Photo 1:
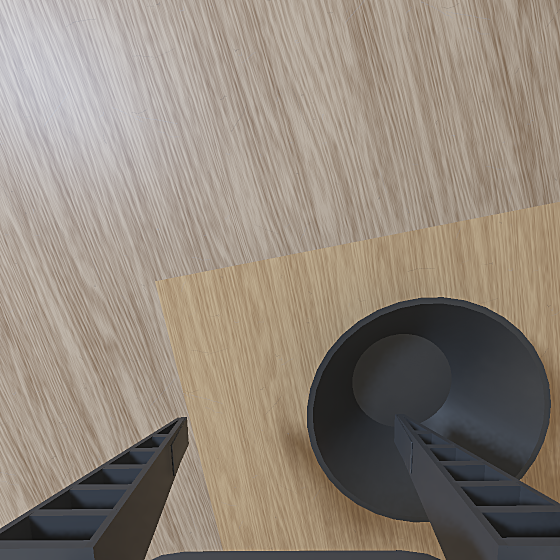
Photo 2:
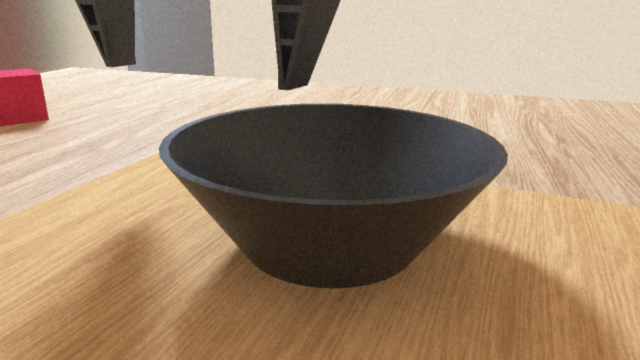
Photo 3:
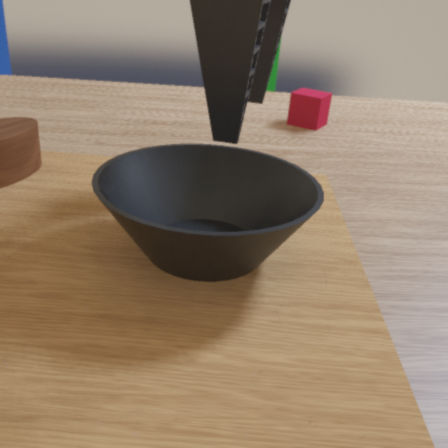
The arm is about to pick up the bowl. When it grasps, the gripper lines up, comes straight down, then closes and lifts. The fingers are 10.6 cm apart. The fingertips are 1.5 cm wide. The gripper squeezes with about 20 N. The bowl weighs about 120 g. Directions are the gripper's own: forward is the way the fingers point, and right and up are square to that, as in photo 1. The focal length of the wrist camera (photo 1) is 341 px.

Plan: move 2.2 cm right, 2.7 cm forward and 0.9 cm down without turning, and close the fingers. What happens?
It swings in the fingers, since they grip too far from its center of mass.
